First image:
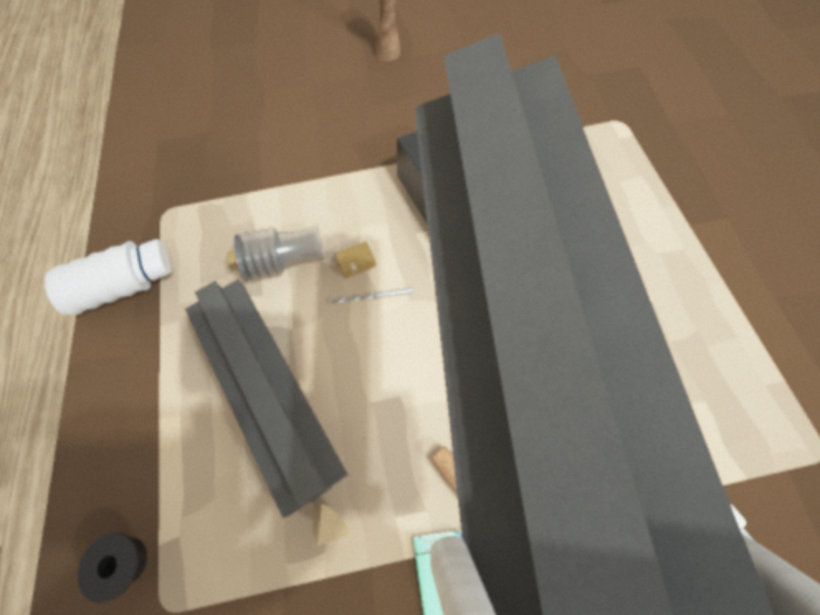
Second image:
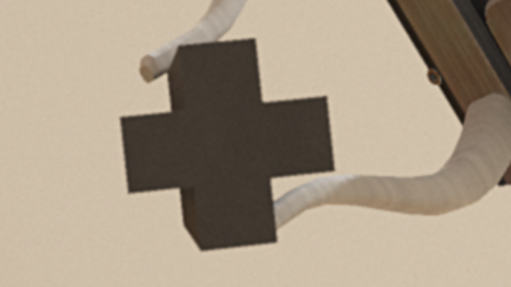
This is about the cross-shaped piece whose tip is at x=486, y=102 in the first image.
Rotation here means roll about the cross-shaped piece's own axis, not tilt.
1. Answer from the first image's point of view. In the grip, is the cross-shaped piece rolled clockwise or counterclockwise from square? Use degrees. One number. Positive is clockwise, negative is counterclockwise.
-25.5
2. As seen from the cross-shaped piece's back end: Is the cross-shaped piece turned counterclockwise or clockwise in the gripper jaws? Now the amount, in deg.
Counterclockwise, 25.5°
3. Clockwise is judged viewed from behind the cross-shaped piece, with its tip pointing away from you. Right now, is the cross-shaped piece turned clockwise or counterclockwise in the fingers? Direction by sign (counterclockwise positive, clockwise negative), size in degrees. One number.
25.5
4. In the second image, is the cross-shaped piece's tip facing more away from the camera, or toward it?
Toward
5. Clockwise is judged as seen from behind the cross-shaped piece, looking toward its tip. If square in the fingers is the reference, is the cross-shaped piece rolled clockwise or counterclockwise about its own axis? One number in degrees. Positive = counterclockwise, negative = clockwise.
25.5
